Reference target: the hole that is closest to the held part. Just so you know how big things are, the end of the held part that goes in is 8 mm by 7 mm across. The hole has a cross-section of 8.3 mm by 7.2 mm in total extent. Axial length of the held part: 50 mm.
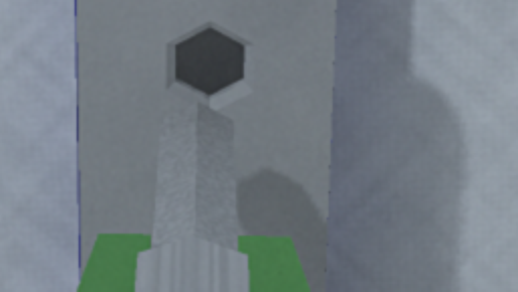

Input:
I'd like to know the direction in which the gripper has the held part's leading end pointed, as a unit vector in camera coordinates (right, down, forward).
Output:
[0.03, -0.28, 0.96]
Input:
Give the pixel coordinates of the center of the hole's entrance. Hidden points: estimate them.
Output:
x=210, y=67
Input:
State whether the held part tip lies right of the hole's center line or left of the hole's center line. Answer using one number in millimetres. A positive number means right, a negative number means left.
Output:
-1
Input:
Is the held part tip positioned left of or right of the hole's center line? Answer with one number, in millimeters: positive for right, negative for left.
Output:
-1
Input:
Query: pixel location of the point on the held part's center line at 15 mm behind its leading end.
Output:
x=195, y=222
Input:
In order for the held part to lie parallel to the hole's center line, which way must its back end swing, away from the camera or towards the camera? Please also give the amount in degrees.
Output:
0.8 deg towards
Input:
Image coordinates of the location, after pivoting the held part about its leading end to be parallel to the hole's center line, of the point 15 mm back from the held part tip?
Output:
x=196, y=220
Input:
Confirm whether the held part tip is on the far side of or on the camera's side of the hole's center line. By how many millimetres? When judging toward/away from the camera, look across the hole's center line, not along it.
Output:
3 mm to the far side
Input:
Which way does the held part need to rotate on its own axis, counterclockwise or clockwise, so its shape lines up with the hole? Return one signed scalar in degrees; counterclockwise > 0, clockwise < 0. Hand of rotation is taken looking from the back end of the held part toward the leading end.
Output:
0.0
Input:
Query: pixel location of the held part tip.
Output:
x=197, y=135
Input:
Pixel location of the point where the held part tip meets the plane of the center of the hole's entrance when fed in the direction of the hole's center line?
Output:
x=197, y=89
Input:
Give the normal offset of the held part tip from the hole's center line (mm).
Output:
3
